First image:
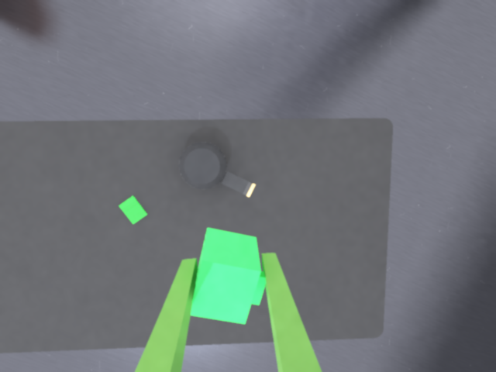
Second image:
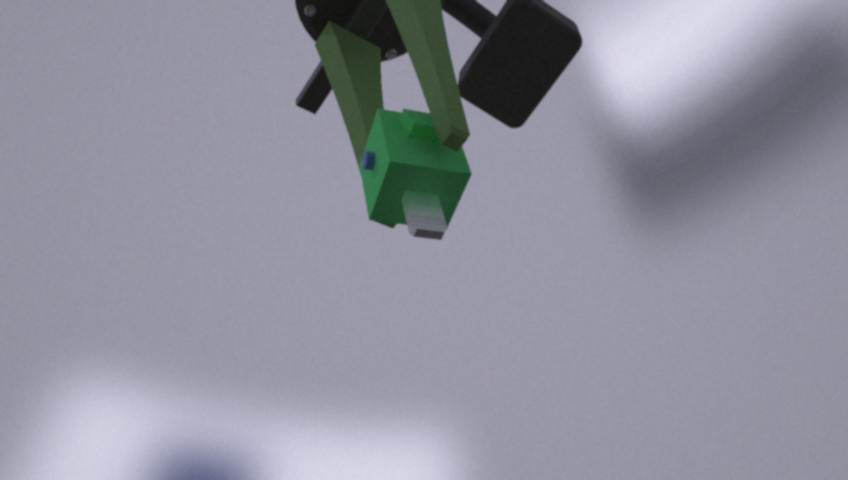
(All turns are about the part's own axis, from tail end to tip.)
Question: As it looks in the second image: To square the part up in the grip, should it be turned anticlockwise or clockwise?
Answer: Clockwise
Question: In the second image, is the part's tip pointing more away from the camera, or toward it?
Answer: Toward
